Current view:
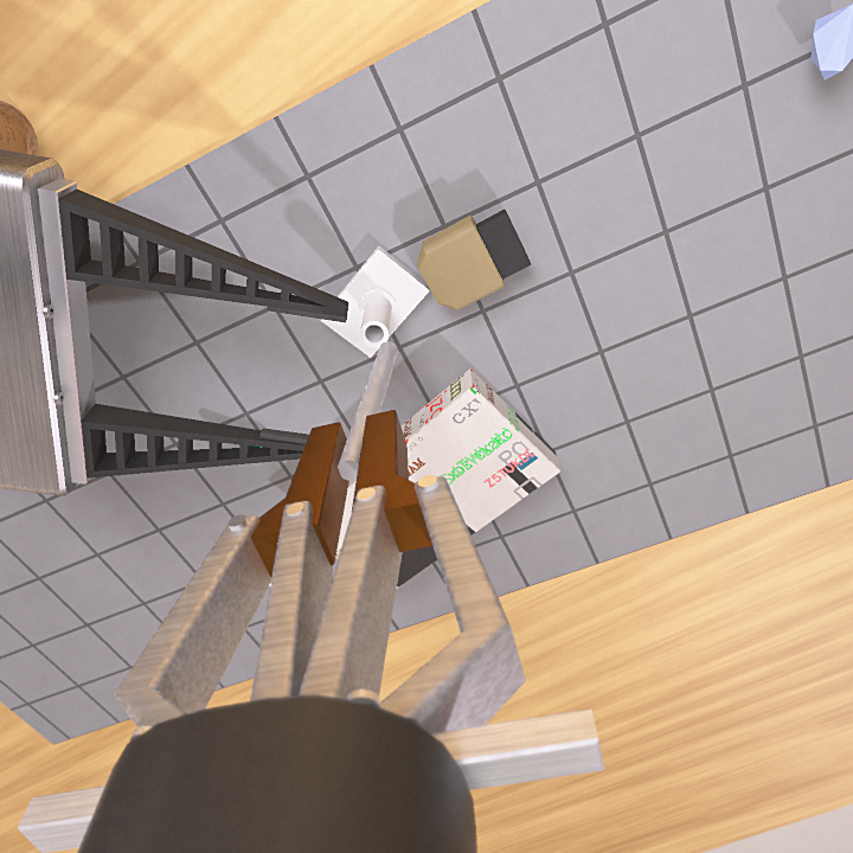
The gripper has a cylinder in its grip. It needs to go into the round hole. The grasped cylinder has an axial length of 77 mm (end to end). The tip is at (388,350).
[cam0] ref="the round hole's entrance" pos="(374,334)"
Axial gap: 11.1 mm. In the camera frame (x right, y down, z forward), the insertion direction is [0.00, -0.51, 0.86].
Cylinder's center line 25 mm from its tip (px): (378,381)
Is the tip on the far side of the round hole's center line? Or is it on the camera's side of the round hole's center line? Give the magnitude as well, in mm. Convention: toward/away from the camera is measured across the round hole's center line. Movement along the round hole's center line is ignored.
0 mm
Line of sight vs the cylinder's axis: 27°
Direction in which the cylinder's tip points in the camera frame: [0.09, -0.53, 0.84]
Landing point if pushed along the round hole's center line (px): (390,337)
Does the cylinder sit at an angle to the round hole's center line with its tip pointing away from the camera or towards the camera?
Towards
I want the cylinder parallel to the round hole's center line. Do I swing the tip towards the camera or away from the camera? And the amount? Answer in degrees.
2° away
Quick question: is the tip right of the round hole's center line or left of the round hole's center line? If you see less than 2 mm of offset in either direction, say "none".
Right
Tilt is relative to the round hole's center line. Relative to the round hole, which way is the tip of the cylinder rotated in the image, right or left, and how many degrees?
Right, 5 degrees
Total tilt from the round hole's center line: 5°
